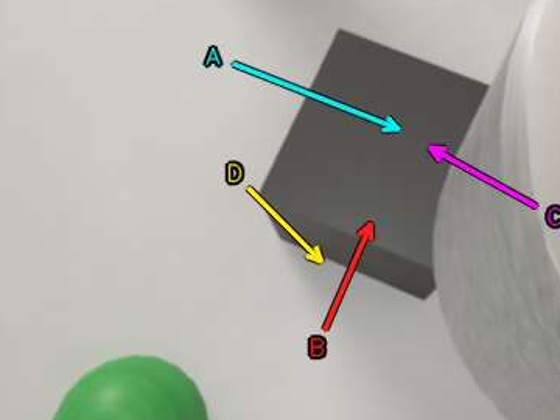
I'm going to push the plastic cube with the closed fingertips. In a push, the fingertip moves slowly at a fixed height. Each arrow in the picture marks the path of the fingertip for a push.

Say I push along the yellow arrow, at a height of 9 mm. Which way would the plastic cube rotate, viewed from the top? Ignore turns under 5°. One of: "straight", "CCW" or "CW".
CCW
